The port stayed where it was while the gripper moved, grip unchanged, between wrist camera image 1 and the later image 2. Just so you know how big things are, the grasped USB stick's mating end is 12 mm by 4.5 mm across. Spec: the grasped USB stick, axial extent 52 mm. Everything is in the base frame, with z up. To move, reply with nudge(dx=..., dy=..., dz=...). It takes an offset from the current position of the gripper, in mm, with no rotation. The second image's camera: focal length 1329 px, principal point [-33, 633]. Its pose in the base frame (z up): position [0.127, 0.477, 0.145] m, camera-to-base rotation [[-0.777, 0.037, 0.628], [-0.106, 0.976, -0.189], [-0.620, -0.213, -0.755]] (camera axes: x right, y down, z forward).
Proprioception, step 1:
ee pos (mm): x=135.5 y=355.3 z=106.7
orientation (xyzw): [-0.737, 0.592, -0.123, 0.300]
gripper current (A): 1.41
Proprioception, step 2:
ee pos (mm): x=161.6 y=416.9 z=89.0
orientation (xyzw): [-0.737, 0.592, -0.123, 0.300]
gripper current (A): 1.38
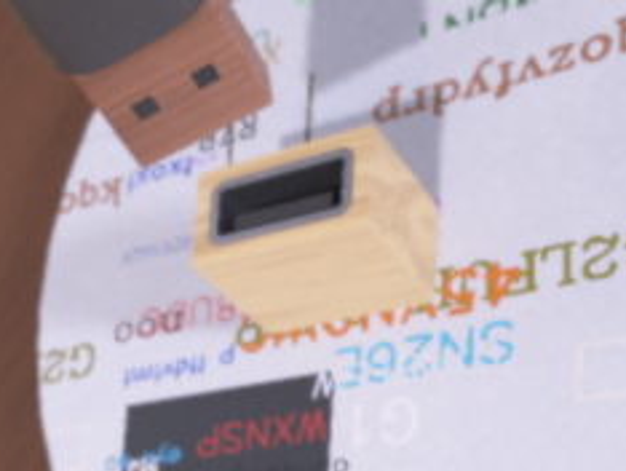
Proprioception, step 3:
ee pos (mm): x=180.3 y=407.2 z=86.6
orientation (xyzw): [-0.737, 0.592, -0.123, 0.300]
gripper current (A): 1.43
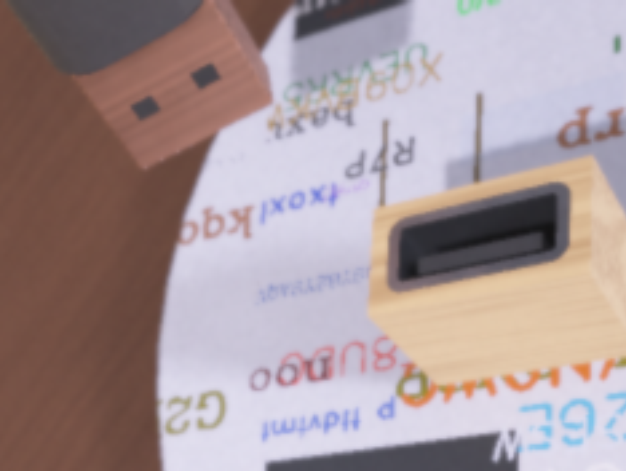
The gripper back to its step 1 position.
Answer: nudge(dx=-44.8, dy=-51.9, dz=20.1)
